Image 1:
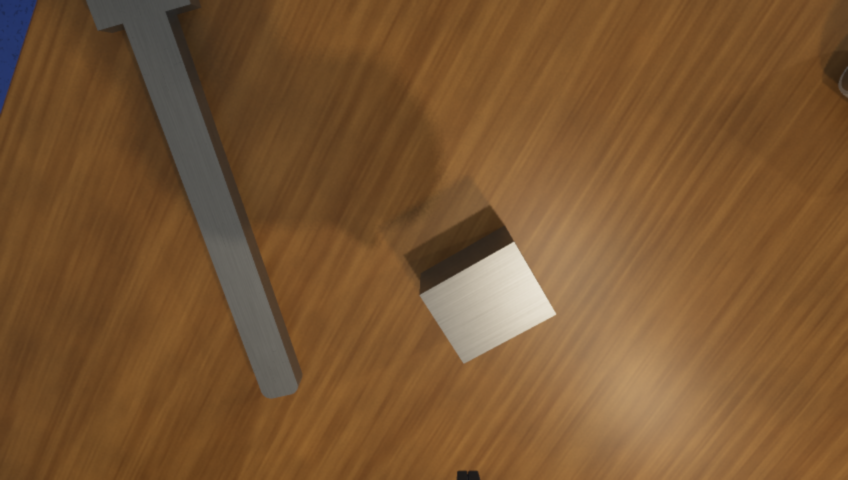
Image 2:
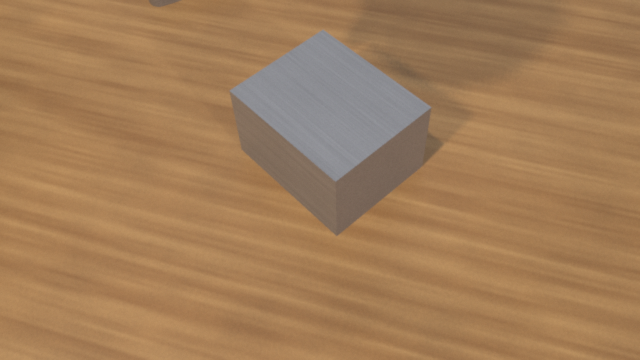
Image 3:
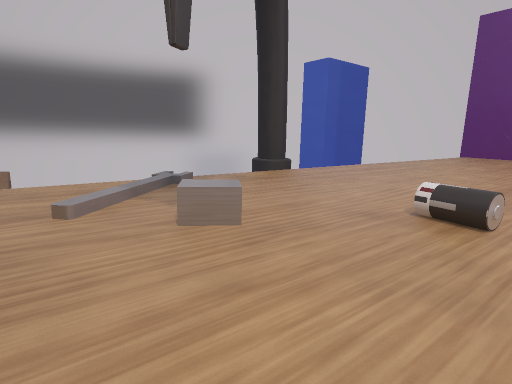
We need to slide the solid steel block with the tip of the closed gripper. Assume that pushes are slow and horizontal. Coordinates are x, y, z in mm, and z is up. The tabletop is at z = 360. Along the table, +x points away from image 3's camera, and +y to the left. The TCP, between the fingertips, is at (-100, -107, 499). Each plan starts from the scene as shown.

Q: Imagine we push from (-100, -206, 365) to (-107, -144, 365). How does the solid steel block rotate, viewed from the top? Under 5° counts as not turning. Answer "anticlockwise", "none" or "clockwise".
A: clockwise

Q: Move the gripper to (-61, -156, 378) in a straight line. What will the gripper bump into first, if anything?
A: The solid steel block

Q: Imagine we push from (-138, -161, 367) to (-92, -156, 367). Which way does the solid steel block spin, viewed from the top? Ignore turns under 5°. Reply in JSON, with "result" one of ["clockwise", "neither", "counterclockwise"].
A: {"result": "counterclockwise"}

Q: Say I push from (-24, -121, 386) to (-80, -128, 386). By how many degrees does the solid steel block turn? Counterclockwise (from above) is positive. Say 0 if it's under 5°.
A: 0

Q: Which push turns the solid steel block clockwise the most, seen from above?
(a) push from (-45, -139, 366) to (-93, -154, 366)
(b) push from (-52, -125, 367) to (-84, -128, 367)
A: (a)

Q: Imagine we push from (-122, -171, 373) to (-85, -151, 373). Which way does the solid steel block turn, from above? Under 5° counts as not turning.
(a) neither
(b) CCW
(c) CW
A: b
